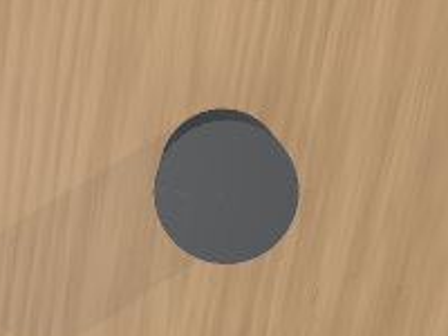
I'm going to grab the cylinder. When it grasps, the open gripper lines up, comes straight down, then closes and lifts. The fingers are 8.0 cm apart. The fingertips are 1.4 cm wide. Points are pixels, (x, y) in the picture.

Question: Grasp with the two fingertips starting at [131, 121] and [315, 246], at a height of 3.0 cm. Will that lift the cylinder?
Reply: Yes
